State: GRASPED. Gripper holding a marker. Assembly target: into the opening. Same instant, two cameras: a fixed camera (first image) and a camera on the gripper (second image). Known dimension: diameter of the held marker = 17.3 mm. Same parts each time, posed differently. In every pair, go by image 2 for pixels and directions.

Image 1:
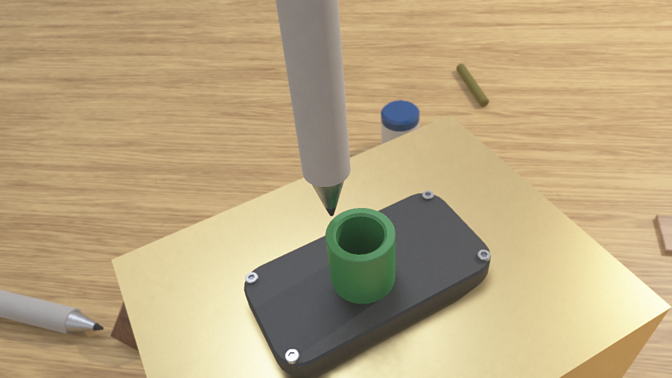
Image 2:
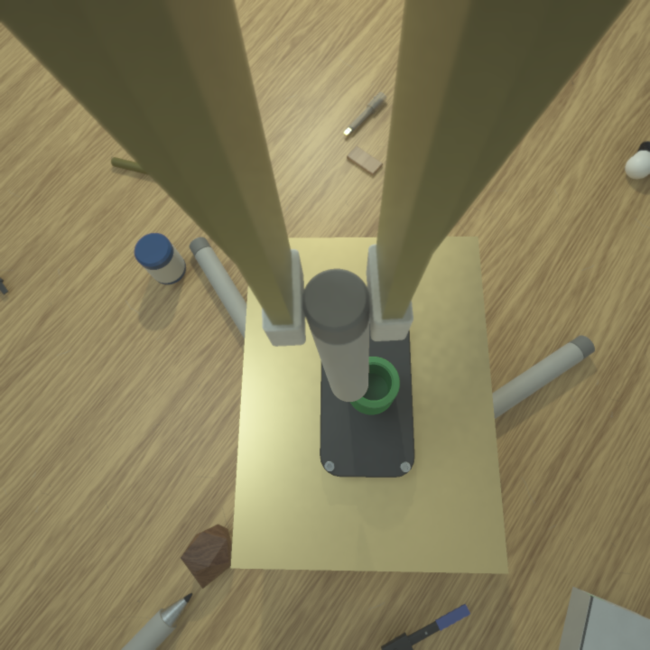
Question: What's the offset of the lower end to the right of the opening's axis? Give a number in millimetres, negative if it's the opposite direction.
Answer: -12

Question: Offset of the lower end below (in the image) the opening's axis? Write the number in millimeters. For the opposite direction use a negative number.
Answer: 6

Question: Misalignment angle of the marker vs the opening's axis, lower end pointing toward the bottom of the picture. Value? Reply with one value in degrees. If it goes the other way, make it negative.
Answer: 1.5

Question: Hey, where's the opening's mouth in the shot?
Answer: [373, 381]

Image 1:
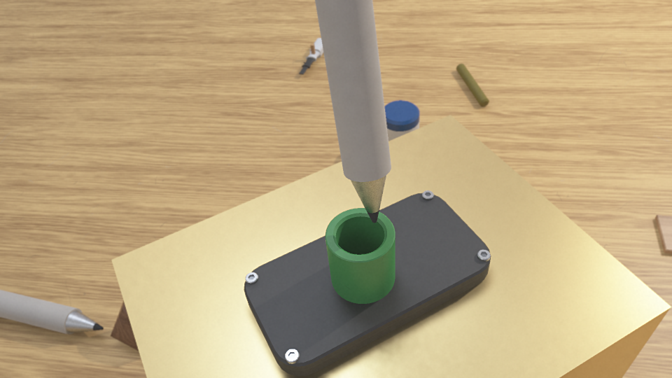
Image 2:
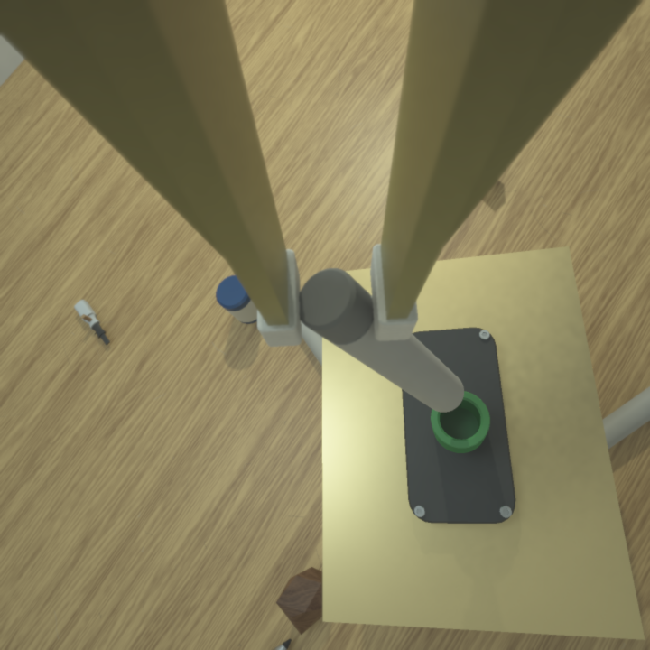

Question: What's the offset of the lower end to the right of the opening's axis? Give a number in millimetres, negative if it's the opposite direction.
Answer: 0

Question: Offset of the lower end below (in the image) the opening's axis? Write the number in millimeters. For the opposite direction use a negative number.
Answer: -7

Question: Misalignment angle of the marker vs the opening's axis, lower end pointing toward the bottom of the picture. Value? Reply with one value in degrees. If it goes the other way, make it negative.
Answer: 3.1

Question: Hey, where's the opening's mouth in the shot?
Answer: [460, 418]

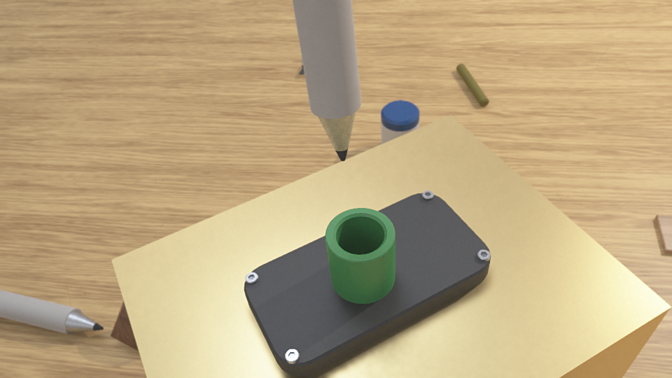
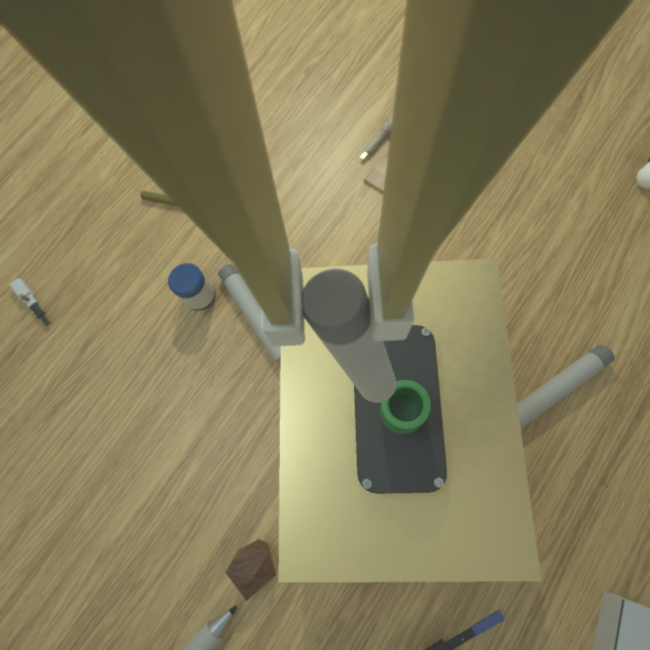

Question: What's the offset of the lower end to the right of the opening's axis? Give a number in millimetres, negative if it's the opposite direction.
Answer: -14

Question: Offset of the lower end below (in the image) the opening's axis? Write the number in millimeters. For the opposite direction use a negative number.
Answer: -2

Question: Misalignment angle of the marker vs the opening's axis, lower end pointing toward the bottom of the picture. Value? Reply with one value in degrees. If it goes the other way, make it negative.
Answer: 1.4

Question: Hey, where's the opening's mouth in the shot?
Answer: [406, 404]

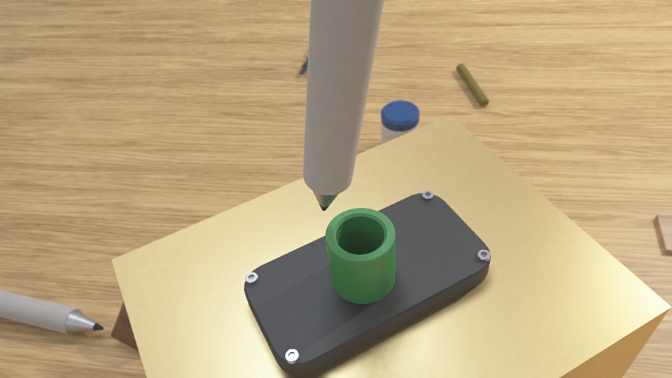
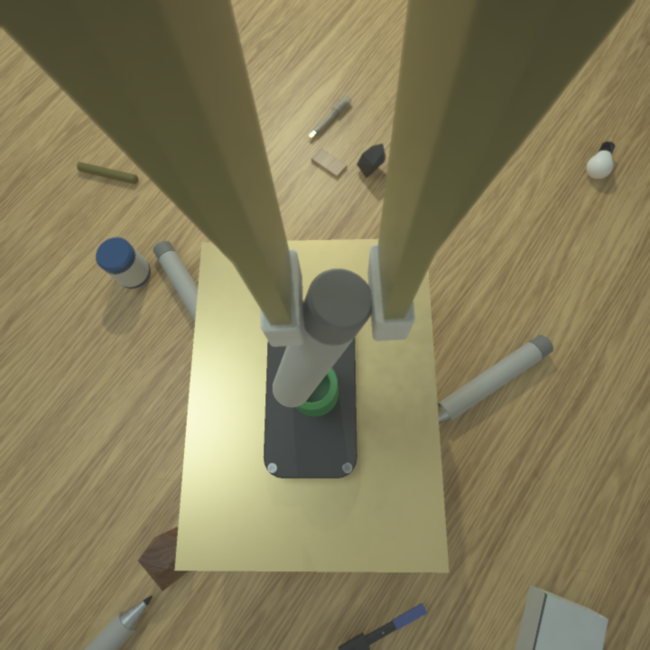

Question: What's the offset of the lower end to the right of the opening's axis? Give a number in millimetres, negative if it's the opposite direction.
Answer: -12

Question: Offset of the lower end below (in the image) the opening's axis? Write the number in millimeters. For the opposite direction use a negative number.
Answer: 8

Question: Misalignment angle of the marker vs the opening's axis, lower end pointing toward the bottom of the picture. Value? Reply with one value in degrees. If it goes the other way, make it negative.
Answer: 3.0

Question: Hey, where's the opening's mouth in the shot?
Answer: [311, 383]
